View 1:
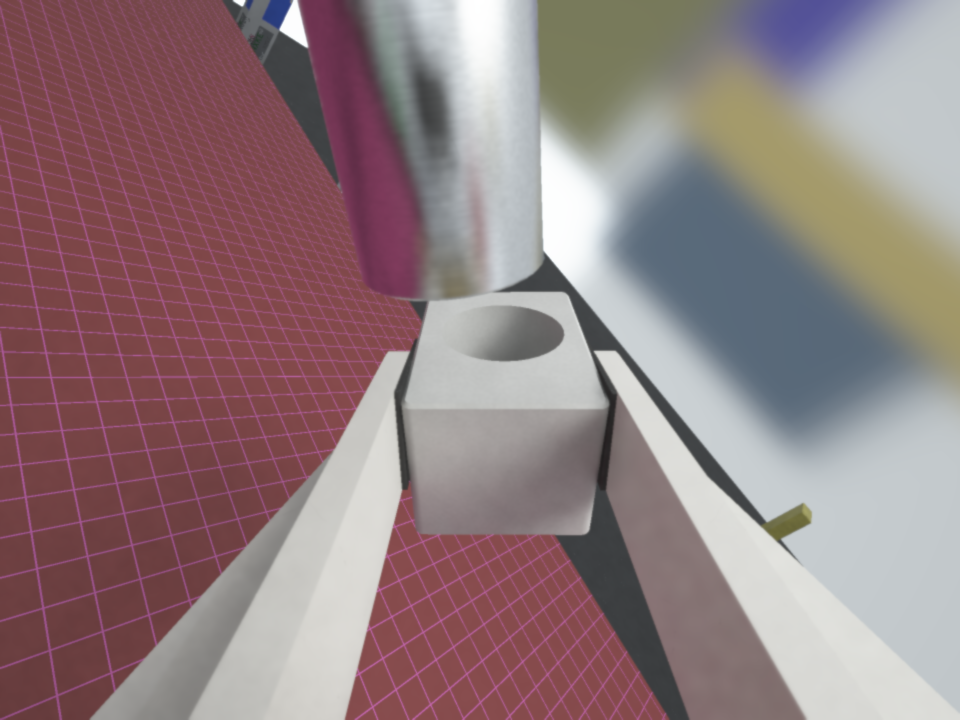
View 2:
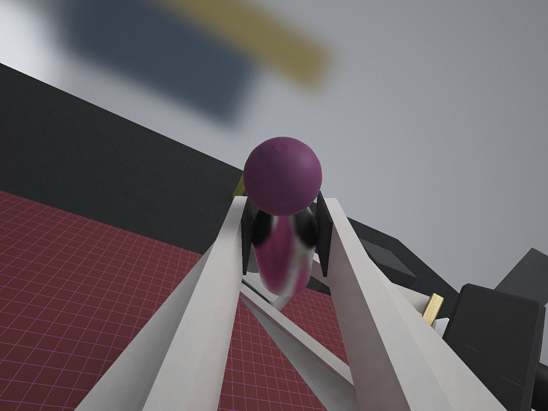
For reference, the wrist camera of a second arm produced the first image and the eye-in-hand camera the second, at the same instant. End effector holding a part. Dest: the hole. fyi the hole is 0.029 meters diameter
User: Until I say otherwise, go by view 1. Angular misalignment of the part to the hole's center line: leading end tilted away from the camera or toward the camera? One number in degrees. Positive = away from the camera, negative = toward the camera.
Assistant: 0
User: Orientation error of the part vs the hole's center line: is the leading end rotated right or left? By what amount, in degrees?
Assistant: right, 5°
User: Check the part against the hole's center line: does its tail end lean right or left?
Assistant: left
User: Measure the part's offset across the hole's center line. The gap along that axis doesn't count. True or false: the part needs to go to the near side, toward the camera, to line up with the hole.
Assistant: False
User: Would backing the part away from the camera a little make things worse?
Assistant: No
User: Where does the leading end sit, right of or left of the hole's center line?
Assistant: left
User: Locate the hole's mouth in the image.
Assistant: (502,330)
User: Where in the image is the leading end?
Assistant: (453,264)
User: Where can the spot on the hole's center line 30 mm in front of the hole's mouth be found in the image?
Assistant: (505,200)
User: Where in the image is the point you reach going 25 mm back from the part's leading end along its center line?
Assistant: (428,77)
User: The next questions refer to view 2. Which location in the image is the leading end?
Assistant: (284,271)
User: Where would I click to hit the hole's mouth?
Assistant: (256,253)
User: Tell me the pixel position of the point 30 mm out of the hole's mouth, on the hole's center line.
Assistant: (254,228)
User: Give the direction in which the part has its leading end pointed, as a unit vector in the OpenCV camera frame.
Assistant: [0.05, 0.59, 0.81]
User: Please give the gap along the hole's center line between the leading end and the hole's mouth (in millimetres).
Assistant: 27 mm
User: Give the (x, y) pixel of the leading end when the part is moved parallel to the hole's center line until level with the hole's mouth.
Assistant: (283,291)
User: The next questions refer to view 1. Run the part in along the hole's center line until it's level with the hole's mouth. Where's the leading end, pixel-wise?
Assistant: (458,407)
